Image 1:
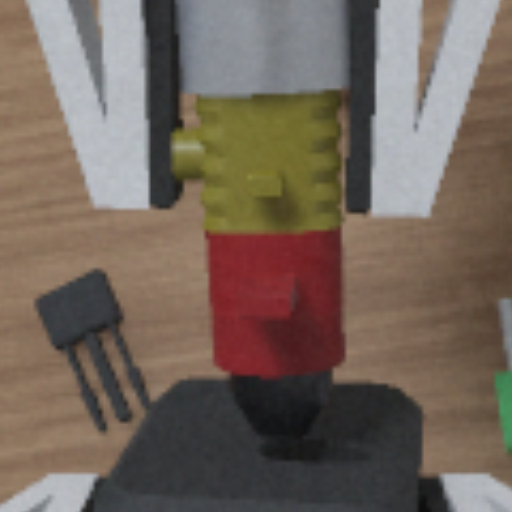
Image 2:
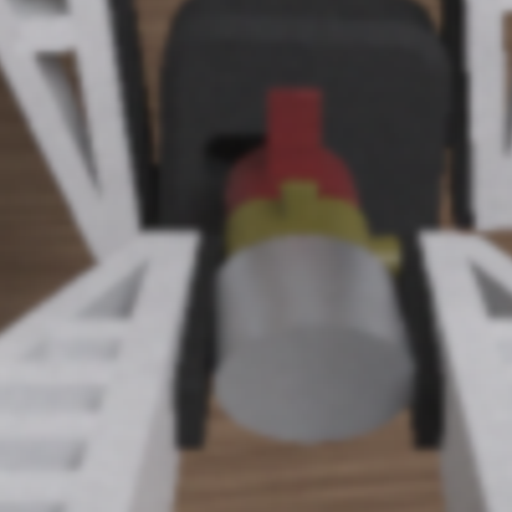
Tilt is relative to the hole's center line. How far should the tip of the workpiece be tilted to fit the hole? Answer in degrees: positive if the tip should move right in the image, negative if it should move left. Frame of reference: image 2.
+2°
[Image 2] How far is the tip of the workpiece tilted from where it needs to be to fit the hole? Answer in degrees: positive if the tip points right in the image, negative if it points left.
-2°
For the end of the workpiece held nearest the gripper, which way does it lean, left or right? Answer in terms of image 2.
right
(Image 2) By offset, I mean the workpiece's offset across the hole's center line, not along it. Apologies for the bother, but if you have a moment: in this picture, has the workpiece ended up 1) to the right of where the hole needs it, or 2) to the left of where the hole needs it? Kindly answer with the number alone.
1
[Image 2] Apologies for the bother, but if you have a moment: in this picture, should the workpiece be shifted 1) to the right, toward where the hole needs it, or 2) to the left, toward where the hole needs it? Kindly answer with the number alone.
2
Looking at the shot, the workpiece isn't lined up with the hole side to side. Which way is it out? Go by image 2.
Right
